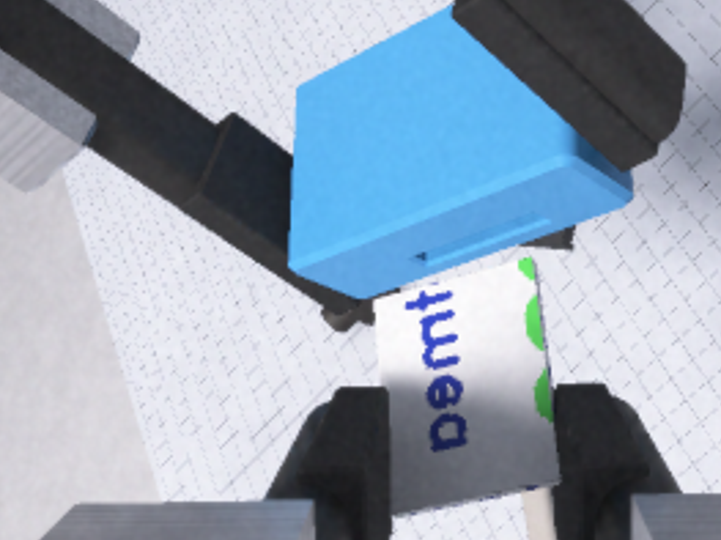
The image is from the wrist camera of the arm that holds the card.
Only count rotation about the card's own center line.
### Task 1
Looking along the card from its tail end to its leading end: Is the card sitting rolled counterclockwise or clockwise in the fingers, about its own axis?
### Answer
Counterclockwise
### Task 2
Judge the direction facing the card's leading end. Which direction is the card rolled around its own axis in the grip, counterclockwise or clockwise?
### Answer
Clockwise
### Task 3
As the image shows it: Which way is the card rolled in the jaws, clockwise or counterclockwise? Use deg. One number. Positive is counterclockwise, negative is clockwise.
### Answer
+22
